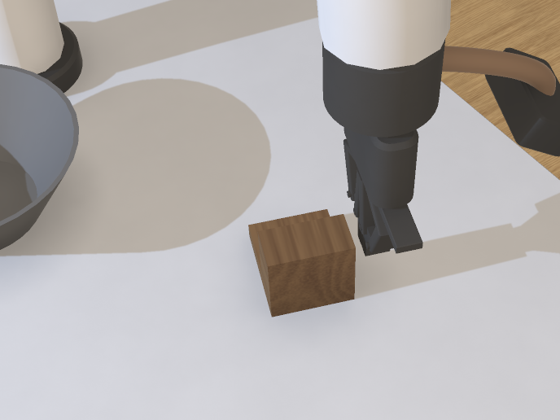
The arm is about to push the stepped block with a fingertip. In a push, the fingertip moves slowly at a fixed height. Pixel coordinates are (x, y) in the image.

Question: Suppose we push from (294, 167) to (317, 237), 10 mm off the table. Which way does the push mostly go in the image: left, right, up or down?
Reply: down

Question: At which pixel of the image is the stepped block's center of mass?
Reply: (304, 260)

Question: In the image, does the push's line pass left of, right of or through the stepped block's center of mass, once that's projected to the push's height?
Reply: Right of it

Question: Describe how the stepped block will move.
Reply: It slides, and turns clockwise by about 5° (seen from above).
